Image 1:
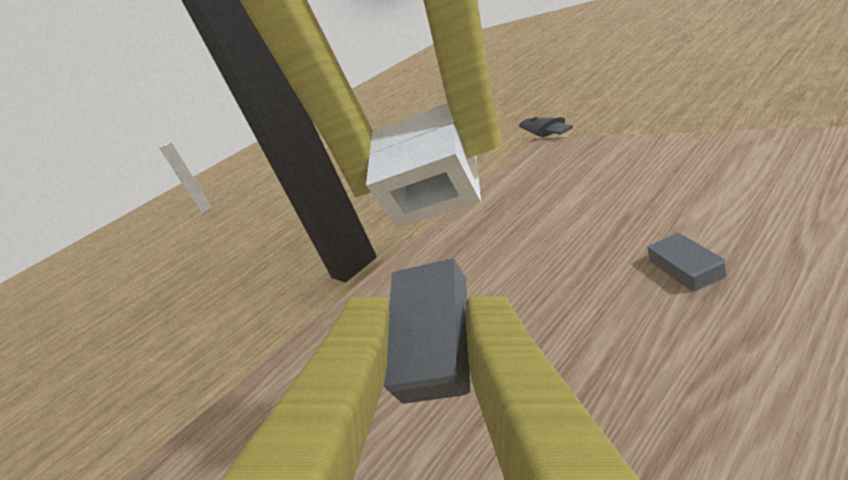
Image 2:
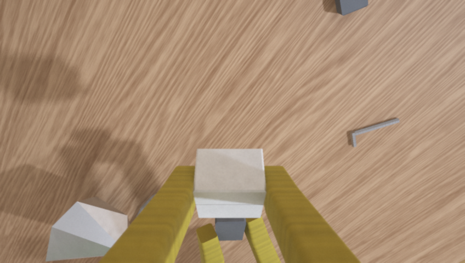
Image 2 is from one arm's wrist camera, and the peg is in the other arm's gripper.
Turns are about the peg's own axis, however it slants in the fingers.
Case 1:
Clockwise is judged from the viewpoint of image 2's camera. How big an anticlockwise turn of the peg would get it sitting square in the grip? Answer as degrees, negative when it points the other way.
22
